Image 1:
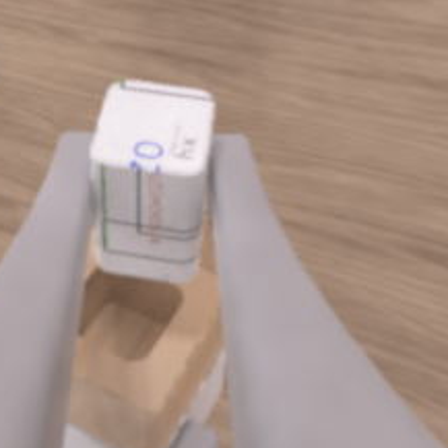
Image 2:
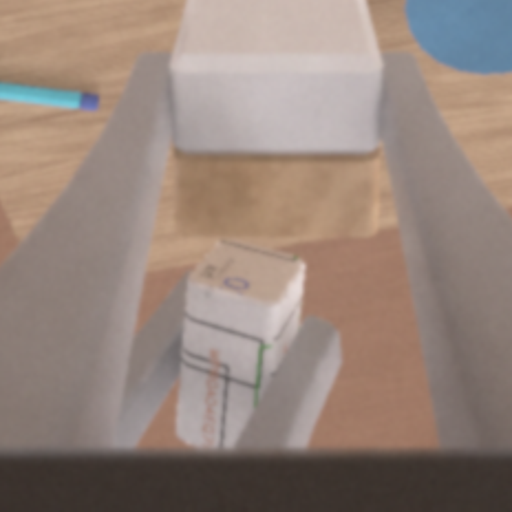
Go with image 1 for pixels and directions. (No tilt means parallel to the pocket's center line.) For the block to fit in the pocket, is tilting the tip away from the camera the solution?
No
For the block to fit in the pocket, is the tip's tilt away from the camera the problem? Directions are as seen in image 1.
Yes
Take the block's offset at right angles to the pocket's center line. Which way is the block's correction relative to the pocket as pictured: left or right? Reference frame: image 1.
Left
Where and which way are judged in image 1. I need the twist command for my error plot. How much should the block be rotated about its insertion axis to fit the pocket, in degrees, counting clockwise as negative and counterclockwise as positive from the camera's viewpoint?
-19.9°
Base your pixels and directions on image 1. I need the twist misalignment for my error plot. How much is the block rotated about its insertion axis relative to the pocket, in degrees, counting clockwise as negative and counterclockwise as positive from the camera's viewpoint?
19.9°
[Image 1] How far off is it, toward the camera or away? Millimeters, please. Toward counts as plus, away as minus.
+1 mm
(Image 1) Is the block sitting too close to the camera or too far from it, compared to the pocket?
Too close
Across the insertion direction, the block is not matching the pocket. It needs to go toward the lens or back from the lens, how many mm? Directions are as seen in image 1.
Back from the lens, 1 mm.
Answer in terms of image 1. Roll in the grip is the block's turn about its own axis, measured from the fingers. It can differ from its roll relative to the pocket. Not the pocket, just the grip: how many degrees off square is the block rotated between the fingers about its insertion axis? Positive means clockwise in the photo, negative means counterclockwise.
9.0°
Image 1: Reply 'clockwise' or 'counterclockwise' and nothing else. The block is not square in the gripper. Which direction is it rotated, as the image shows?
clockwise
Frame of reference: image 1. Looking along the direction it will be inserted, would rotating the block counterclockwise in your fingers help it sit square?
Yes
